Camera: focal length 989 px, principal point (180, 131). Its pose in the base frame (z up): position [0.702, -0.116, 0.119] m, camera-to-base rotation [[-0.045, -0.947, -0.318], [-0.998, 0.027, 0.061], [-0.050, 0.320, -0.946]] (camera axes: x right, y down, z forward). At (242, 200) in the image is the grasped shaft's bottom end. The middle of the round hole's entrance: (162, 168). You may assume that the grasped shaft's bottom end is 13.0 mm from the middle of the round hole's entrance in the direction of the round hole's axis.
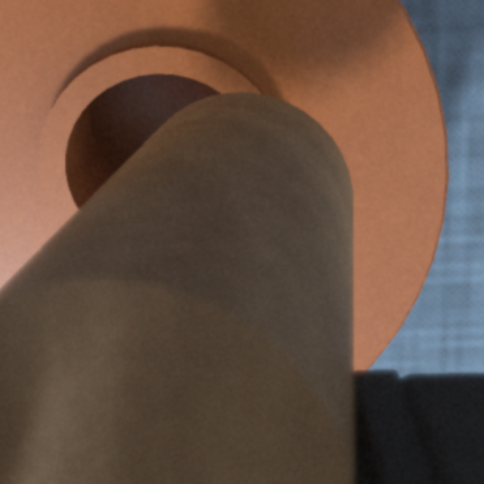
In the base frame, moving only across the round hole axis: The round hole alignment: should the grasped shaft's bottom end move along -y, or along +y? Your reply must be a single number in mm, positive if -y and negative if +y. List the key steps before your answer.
Move right ≈ -7.9 mm, along [-0.12, -0.99, 0.00]
Move farther from the camera ≈ 2.6 mm, along [-0.99, 0.12, 0.00]
y: -7.9 × -0.99 + 2.6 × 0.12 = 8.1 mm
Final answer: -8.1
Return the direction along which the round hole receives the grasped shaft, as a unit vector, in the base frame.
[0.00, 0.00, -1.00]
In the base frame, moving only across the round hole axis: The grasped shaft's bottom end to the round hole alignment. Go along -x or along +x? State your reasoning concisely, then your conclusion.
Move right ≈ -7.9 mm, along [-0.12, -0.99, 0.00]
Move farther from the camera ≈ 2.6 mm, along [-0.99, 0.12, 0.00]
x: -7.9 × -0.12 + 2.6 × -0.99 = -1.6 mm
Final answer: -x
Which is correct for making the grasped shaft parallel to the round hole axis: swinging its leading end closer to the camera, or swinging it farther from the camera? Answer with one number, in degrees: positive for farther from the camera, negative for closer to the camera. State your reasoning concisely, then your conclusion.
Leading end at (242, 200)
30 mm back along its center line: (188, 330)
If it were straight, that would be at (247, 389)
The difference has a component of 49.7 px closer to the camera
At about 14.29 px/mm, that's 49.7 / 14.29 = 3.5 mm
Its rear end leans asin(3.5 / 30) = 7° that way, so its leading end points farther from the camera
Final answer: -7
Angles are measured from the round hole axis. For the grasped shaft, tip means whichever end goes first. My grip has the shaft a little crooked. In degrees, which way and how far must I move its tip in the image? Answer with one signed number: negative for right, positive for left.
7°
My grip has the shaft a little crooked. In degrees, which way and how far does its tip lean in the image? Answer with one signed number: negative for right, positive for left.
-7°
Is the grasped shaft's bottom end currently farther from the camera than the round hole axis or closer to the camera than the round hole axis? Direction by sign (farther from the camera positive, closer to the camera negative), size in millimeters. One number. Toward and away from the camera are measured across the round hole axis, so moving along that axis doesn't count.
-2.6
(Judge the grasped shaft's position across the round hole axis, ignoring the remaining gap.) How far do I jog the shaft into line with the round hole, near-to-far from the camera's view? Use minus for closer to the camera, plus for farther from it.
+2.6 mm
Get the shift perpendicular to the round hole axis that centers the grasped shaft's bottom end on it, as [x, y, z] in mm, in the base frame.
[-1.6, 8.2, 0.0]
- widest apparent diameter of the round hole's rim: 195 px
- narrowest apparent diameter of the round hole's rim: 181 px
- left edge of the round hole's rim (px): (65, 159)
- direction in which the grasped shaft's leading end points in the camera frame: [0.17, -0.19, 0.97]
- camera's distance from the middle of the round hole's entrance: 10.3 cm
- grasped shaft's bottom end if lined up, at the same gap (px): (152, 219)
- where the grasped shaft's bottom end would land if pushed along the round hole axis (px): (241, 151)
